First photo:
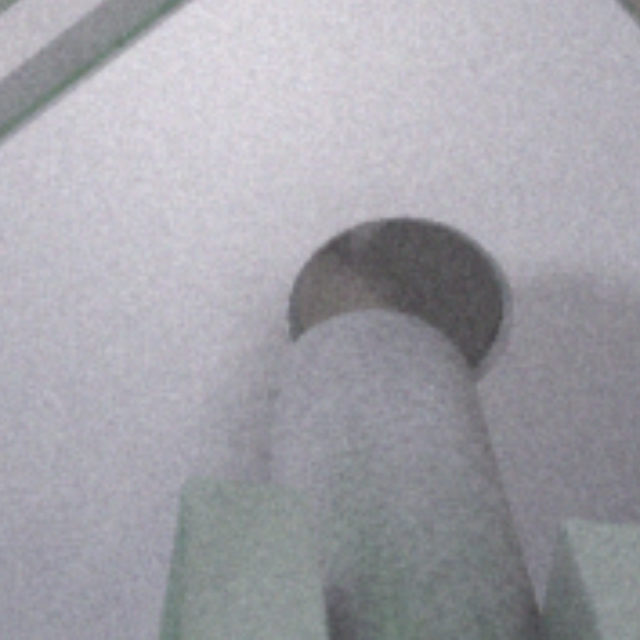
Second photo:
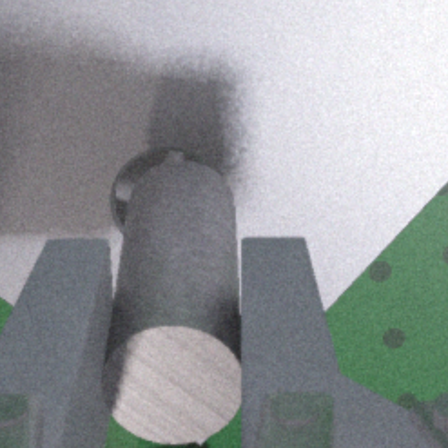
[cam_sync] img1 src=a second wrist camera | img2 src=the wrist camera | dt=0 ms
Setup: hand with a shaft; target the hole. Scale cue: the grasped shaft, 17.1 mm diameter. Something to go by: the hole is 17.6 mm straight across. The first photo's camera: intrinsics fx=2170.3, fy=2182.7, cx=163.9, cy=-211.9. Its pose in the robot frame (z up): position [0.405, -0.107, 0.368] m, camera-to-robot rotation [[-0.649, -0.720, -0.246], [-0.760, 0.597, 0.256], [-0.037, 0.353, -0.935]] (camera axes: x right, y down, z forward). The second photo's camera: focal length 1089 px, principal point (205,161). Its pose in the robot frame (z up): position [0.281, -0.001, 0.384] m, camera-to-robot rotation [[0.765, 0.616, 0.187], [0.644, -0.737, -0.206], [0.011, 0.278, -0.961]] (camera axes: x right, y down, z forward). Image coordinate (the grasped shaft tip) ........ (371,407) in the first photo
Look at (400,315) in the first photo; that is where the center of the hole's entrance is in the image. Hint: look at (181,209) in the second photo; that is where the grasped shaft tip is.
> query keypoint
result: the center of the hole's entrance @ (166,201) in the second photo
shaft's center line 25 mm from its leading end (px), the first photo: (405,585)
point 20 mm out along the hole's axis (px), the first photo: (417,466)
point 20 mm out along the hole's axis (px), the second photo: (163,243)
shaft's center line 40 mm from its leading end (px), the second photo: (174,353)
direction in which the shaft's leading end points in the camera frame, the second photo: [0.00, -0.41, 0.91]
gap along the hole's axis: 10.4 mm
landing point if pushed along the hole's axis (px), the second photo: (182,189)
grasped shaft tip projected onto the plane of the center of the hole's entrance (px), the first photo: (365,331)
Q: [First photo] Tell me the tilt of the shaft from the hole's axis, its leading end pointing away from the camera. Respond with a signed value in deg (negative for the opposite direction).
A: 7.7
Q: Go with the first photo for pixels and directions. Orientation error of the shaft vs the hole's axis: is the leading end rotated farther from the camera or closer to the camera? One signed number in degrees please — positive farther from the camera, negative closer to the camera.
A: 7.7
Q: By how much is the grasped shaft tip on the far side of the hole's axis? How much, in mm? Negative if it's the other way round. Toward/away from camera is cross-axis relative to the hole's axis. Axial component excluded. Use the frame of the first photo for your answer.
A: 1.4
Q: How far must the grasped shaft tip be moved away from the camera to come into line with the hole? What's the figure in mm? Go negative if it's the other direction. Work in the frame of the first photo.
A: -1.4
